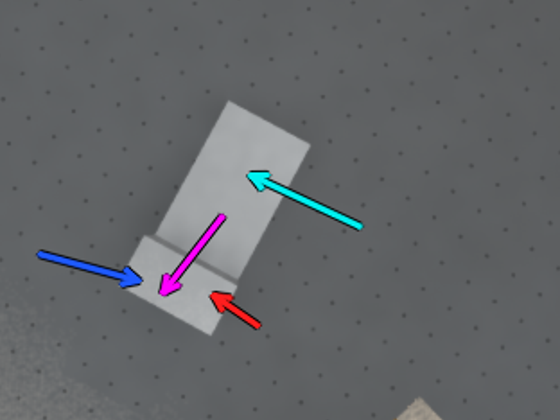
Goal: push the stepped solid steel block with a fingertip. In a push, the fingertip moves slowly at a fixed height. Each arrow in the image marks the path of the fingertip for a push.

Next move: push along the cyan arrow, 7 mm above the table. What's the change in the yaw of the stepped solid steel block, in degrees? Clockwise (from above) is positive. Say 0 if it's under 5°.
-28
